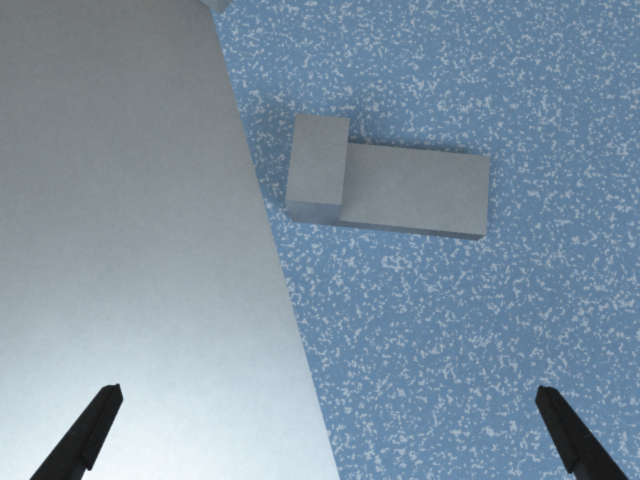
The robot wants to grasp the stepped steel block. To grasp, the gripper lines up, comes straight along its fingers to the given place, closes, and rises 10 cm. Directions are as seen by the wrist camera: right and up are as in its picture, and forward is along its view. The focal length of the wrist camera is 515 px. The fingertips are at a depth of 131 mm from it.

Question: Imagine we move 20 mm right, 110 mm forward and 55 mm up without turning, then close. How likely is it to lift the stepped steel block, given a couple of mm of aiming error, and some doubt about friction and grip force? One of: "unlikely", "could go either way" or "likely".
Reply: could go either way

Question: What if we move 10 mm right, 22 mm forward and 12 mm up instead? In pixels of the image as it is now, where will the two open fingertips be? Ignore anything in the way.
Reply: (185, 328) and (540, 328)

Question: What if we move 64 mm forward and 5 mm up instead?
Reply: (187, 328) and (464, 328)

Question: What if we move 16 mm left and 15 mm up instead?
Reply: (60, 331) and (474, 332)

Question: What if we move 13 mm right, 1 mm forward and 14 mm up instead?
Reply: (175, 337) and (588, 338)

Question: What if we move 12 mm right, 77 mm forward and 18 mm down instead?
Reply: (223, 381) and (485, 382)

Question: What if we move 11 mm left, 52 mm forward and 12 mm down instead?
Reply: (145, 382) and (442, 383)
